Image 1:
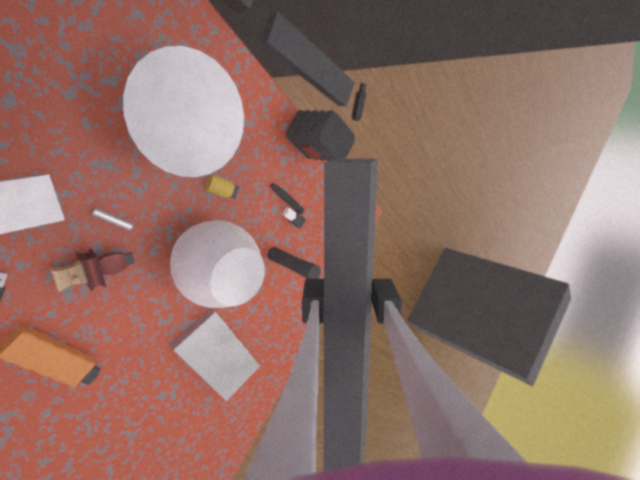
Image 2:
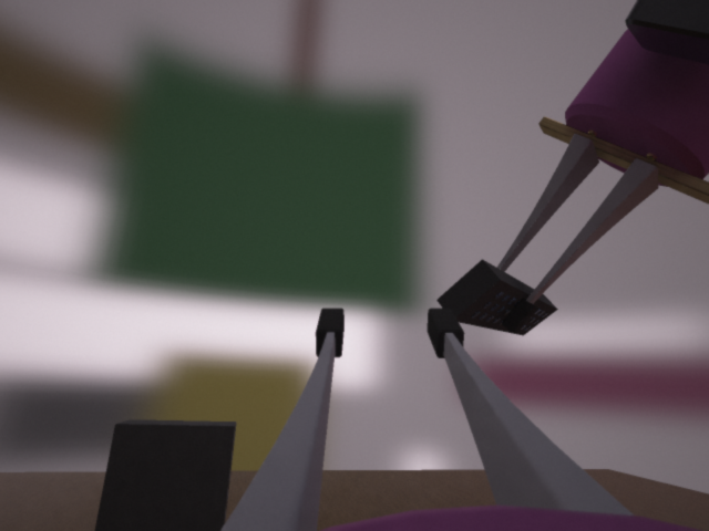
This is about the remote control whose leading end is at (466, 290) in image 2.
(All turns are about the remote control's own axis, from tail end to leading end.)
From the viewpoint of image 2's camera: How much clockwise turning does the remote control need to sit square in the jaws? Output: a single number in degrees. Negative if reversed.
-12
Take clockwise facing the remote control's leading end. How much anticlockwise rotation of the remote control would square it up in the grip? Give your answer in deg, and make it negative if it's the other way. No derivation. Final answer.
12
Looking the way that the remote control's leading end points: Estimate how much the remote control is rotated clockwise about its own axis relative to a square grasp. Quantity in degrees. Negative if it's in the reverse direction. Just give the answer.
-12
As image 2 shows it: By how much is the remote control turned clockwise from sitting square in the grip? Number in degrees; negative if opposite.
12
